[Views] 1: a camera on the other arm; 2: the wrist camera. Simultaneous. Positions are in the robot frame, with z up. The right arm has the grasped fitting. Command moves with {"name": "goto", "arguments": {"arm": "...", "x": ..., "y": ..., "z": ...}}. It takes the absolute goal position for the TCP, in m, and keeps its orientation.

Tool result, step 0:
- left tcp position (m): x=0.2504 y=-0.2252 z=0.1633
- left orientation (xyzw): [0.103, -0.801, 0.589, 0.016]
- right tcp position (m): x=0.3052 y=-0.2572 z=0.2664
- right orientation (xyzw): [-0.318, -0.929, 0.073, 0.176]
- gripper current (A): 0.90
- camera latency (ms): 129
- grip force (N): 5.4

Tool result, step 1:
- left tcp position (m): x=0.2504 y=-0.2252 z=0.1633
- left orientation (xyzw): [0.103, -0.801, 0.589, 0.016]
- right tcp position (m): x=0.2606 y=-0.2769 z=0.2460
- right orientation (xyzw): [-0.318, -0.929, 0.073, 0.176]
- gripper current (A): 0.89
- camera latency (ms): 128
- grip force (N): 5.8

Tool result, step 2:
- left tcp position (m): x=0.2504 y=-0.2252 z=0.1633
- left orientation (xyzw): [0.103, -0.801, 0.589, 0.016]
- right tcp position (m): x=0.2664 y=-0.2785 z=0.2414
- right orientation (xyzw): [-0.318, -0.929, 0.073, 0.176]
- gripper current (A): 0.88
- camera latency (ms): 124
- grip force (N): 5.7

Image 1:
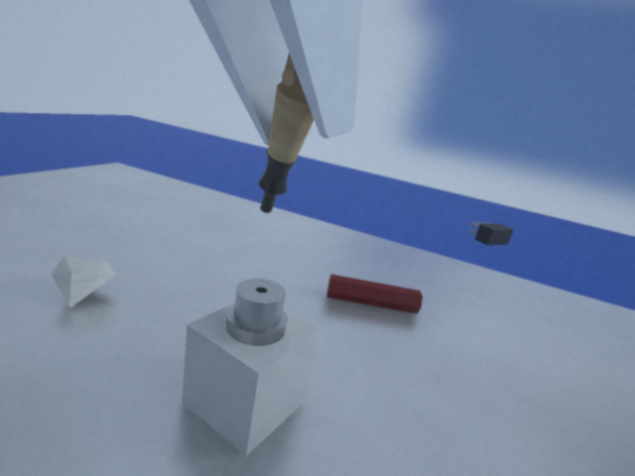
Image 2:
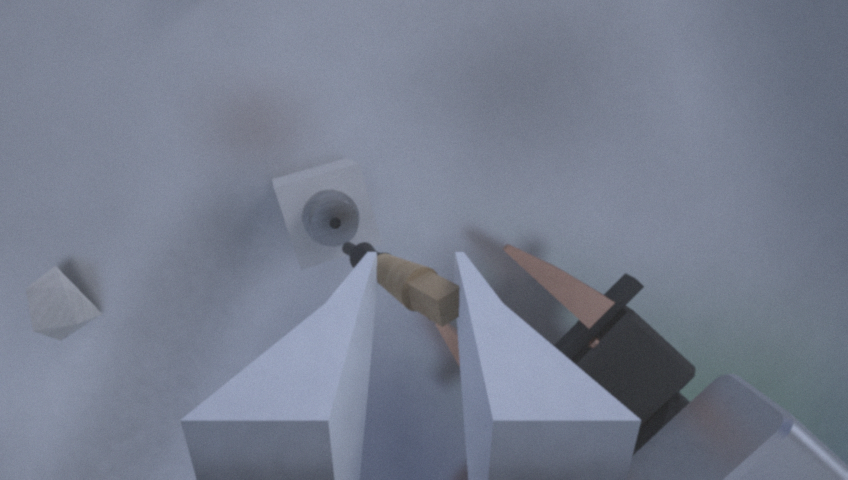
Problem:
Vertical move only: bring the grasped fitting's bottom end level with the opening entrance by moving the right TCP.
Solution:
{"name": "goto", "arguments": {"arm": "right", "x": 0.2664, "y": -0.2785, "z": 0.2138}}
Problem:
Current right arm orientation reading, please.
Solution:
[-0.318, -0.929, 0.073, 0.176]
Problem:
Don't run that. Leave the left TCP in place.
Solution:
{"name": "goto", "arguments": {"arm": "left", "x": 0.2504, "y": -0.2252, "z": 0.1633}}
